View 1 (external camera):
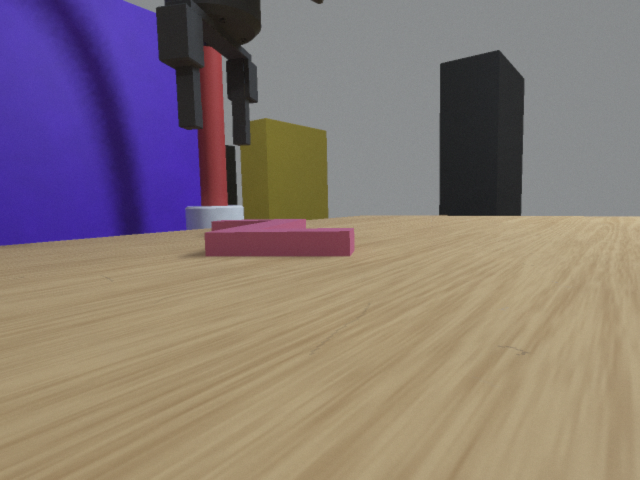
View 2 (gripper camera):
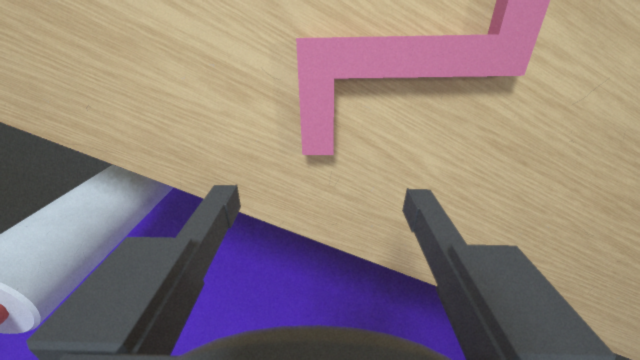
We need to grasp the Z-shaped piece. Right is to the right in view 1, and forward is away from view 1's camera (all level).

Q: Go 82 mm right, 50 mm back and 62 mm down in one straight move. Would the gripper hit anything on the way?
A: No
